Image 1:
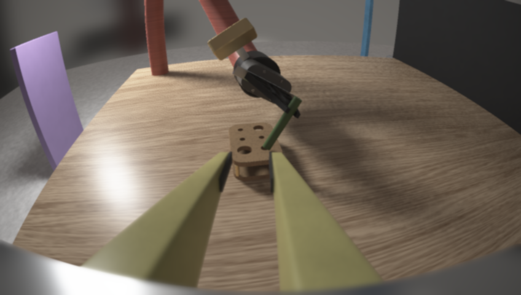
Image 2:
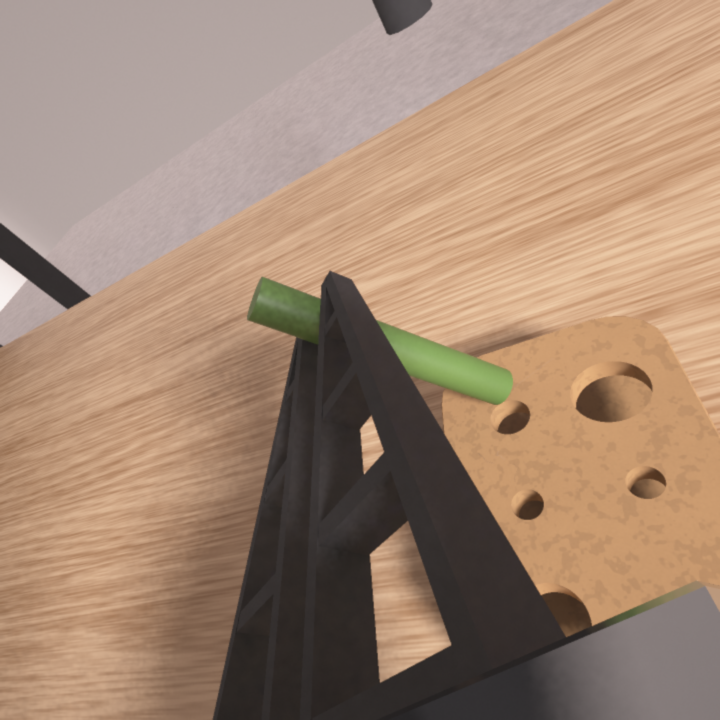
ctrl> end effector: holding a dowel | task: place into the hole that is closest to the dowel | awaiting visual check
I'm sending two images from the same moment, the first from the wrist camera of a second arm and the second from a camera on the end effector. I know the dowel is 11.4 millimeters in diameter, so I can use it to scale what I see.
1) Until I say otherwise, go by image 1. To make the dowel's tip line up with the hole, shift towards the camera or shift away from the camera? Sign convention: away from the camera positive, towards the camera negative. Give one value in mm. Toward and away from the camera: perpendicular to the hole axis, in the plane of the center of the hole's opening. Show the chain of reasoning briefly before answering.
Image 1: tip at x=266, y=147, hole at x=265, y=147
Image 2: tip at x=499, y=386, hole at x=509, y=417
Let g be the gap along the axis, d the offset away from image 1's camera, and s the offset to the right in image 1
s ≈ 1.6 mm
In image 1 it looks 0.2 mm out along the axis: 0.83 g + 0.55 d = 0.2
In image 2 it looks 9.2 mm out along the axis: 0.59 g - 0.72 d + 0.35 s = 9.2
Solving: g = 5.3 mm, d = -7.6 mm
=> 7.6
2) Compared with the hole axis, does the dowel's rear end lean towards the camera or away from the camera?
away
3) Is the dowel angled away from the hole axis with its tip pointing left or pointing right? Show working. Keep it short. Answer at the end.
Tip at x=266, y=147
50 mm back along its center line: x=287, y=115
If it were straight, that would be at x=266, y=112
The difference has a component of 21.2 px right
At about 0.82 px/mm, that's 21.2 / 0.82 = 25.9 mm
Its rear end leans asin(25.9 / 50) = 31° that way, so its tip points left
=> left
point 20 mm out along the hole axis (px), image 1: x=265, y=134
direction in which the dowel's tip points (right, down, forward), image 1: [-0.51, 0.79, 0.34]
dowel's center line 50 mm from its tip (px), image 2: x=350, y=332
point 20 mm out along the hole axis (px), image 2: x=486, y=377
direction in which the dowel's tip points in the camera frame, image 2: [0.89, 0.30, 0.34]
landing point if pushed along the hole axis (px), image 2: x=505, y=396
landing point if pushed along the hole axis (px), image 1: x=266, y=151
